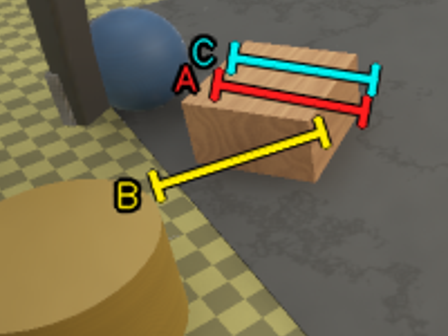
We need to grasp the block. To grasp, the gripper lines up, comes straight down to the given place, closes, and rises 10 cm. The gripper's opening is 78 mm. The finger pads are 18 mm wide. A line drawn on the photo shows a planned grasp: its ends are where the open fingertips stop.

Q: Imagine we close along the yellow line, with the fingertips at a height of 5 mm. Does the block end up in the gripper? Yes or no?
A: No
